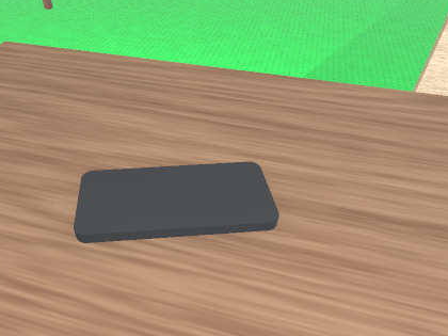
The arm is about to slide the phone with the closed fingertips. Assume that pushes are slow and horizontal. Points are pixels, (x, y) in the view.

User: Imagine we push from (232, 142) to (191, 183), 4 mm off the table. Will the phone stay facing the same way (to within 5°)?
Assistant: No.
